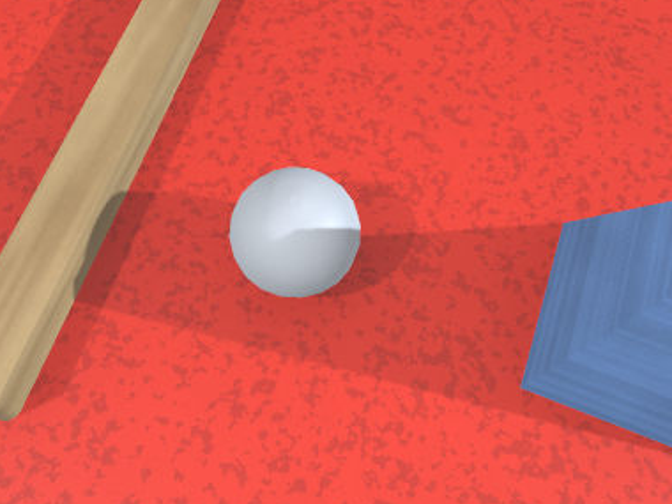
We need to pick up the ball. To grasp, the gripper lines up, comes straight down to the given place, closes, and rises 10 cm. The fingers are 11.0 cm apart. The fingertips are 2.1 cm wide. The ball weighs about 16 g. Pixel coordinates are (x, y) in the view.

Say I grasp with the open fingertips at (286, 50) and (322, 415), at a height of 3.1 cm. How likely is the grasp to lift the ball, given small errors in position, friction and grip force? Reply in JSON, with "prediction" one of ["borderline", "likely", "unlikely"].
{"prediction": "unlikely"}
